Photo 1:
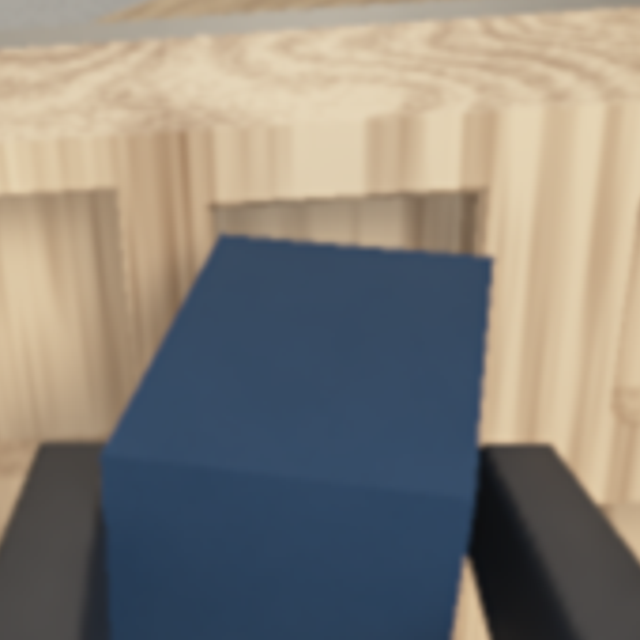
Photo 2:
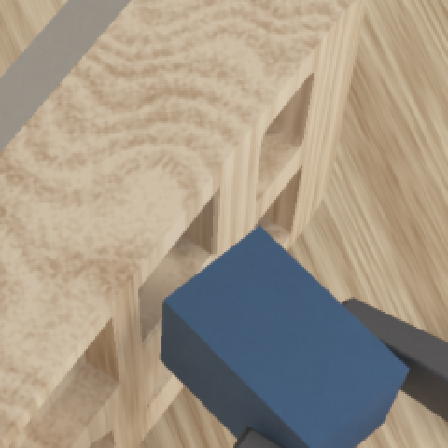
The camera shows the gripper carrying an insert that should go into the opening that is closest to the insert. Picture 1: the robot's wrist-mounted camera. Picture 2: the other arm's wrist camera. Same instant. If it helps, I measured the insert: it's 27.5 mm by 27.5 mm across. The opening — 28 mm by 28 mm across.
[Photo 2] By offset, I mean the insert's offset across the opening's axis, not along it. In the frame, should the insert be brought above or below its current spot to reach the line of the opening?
Above
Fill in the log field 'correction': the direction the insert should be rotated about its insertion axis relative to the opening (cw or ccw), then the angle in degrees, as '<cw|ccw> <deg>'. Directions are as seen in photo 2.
ccw 4
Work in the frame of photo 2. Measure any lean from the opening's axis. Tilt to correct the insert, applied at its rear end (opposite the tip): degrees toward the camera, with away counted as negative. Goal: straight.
-5°
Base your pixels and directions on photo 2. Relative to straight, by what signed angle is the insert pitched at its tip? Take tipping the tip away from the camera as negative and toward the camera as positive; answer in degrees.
-5°
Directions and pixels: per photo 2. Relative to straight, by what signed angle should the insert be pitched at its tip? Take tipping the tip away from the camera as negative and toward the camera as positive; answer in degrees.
+5°
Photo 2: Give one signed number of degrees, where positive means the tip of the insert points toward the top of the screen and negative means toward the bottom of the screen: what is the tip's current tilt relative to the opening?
12
